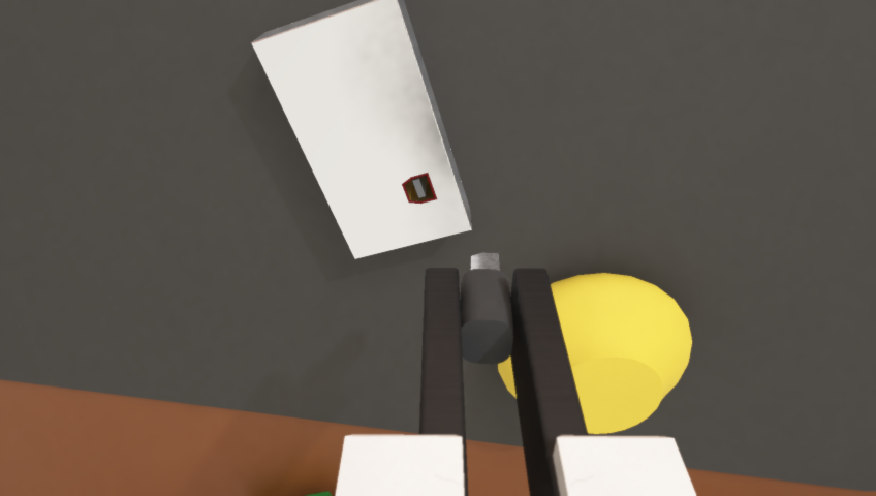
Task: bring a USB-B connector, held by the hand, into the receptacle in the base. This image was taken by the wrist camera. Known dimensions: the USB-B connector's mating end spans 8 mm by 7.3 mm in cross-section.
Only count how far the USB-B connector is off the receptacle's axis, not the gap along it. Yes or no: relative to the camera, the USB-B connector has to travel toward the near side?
Yes

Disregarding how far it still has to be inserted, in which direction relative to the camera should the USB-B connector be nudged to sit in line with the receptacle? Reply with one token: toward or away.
toward
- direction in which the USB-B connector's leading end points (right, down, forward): [0.07, -0.45, 0.89]
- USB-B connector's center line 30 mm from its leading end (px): (485, 330)

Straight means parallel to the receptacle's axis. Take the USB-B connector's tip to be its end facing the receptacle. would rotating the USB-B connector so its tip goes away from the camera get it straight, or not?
no

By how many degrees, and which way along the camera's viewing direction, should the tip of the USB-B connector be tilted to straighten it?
7° toward the camera
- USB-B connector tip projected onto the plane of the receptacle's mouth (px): (479, 210)

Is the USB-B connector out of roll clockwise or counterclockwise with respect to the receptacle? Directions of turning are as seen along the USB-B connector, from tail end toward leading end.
clockwise

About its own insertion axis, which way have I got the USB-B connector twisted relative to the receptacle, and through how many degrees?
Clockwise, through 18 degrees.

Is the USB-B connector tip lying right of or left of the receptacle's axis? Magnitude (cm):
right, 1.92 cm

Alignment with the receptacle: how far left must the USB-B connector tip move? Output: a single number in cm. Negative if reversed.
1.92
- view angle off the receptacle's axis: 28 degrees
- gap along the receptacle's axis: 3.05 cm
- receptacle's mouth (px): (418, 189)
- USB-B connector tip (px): (484, 265)
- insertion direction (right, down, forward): [0.02, -0.55, 0.83]
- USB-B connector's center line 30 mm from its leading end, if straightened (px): (490, 342)

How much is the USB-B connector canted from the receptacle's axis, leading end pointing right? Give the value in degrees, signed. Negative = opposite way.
2
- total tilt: 7 degrees
